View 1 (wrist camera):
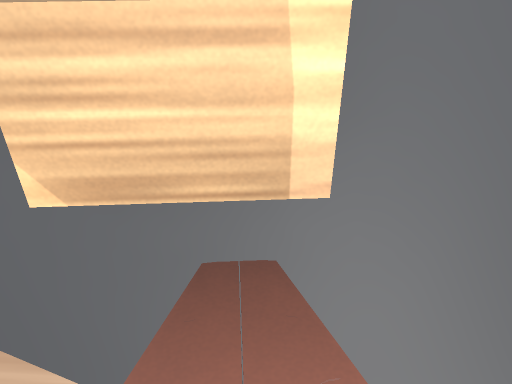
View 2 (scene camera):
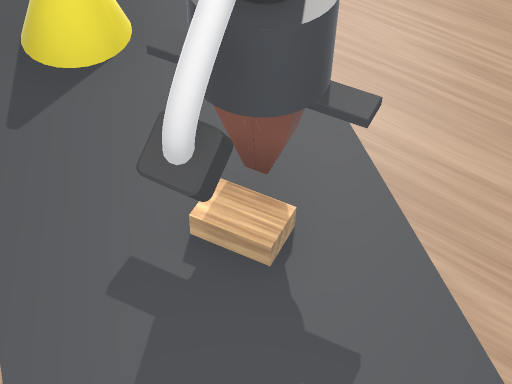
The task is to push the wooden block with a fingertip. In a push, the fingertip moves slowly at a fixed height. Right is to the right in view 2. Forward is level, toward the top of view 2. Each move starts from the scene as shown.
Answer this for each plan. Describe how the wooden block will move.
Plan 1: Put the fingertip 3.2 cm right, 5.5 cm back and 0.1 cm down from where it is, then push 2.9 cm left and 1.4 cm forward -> It slides along with almost no turn.
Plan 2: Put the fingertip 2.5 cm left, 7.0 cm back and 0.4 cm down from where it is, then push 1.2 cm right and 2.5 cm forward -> It slides along with almost no turn.
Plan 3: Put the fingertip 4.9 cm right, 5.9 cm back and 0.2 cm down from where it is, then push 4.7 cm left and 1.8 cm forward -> It slides along with almost no turn.
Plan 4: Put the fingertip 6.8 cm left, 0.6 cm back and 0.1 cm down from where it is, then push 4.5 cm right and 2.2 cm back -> It slides along with almost no turn.
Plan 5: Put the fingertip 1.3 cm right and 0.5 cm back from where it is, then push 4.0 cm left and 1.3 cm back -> It slides, and turns counterclockwise by about 20° (seen from above).
